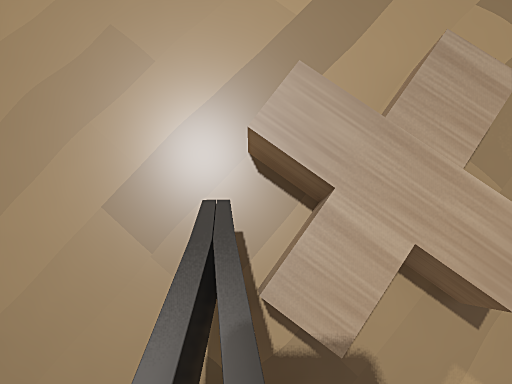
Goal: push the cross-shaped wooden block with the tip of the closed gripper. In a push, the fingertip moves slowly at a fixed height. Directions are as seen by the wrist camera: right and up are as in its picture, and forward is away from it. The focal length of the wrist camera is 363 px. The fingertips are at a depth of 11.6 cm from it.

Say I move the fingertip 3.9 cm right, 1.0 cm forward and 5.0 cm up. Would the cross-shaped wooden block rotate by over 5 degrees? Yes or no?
Yes

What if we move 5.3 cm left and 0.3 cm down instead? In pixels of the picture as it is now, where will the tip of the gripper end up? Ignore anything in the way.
(53, 238)
